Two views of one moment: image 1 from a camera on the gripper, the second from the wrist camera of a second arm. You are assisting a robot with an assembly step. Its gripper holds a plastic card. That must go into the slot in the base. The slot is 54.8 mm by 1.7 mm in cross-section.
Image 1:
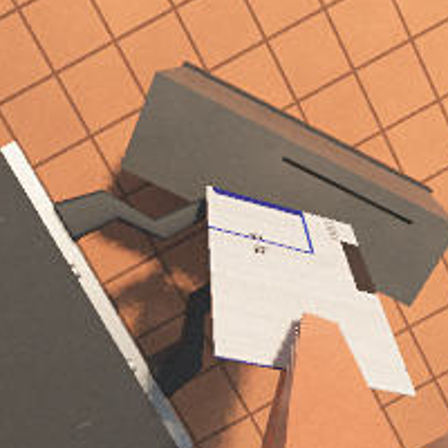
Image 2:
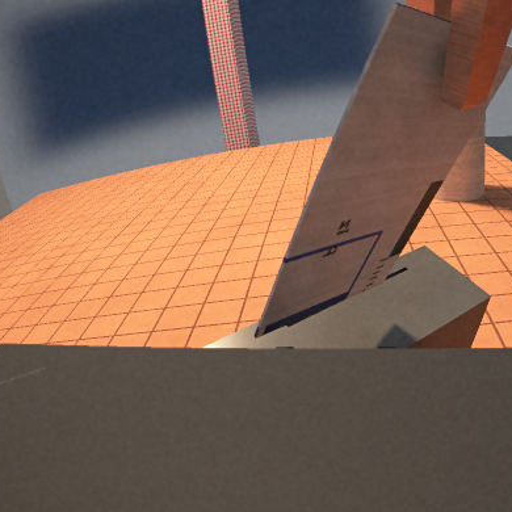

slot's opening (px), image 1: (348,191)
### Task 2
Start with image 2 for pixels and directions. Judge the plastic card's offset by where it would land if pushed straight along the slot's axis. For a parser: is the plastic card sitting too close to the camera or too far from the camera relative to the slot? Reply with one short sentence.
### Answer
It is too close to the camera.
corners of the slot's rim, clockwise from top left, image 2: (287,323), (404,267), (407,270), (289,326)
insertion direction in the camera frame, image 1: [0.04, -0.42, 0.91]
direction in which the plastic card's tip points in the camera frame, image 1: [-0.10, -0.64, 0.76]
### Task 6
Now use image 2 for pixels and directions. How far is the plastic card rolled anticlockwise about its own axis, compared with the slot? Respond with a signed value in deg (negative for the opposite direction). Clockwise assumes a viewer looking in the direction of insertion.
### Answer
7
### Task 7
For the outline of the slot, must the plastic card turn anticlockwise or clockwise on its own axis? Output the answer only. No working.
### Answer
clockwise
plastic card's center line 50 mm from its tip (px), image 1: (300,290)
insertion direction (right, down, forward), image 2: [-0.08, 0.70, 0.71]
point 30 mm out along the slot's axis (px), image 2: (359,224)
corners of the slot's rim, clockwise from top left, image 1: (285,157), (412,221), (409,225), (283,161)
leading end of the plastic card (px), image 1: (280,206)
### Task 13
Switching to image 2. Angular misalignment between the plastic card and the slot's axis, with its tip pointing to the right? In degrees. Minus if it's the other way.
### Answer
-17
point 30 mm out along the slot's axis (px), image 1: (356,211)
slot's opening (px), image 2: (351,294)
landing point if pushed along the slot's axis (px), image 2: (323,342)
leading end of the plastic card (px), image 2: (326,306)
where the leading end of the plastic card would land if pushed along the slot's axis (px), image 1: (281,196)
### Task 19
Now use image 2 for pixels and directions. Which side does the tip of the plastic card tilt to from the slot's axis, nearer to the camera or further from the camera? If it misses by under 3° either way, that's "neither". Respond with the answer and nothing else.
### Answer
neither
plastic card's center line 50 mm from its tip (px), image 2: (400,164)
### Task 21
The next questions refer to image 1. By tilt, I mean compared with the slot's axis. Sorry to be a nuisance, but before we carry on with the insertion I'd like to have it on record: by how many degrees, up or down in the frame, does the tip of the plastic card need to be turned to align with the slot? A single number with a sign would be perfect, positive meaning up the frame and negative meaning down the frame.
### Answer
-15°
